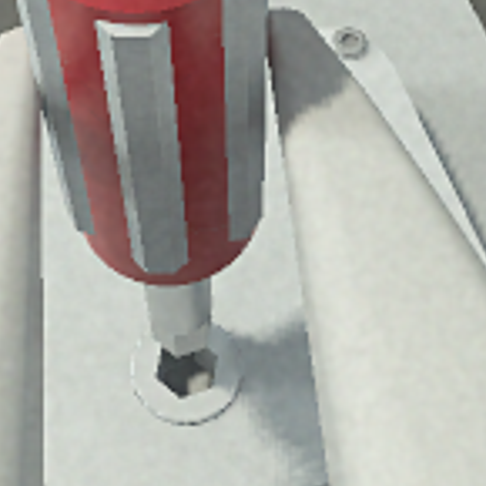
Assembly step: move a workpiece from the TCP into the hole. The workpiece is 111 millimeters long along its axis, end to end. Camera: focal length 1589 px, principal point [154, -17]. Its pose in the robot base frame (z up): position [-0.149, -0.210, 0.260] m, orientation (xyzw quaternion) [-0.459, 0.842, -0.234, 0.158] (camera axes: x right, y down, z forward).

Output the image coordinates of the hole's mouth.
[186, 367]
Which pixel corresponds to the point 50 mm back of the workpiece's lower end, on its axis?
[167, 183]
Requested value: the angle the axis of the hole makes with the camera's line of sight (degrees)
19°
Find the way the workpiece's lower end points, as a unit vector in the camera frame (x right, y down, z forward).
[0.05, 0.54, 0.84]
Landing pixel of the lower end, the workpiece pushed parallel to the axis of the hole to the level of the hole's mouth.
[184, 346]
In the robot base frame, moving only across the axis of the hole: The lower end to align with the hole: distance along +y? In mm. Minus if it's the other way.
+1.4
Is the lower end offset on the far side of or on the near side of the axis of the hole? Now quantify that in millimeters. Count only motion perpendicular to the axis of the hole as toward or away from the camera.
Far side, 3.2 mm
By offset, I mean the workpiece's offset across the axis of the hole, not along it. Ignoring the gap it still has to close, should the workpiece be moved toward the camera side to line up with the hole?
Yes
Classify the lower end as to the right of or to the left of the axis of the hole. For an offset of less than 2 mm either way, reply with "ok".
ok
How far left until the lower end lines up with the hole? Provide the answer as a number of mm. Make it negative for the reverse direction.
0.0
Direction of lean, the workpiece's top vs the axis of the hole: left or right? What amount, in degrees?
0°
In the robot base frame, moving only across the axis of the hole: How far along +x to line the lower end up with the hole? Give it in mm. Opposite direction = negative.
-2.9
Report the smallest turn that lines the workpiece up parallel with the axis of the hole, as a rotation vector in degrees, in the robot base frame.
[0, 0, 0]
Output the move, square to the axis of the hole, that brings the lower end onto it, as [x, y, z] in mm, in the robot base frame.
[-2.9, 1.4, 0.0]
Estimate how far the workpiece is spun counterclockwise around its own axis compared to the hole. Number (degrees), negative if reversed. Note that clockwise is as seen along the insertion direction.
0
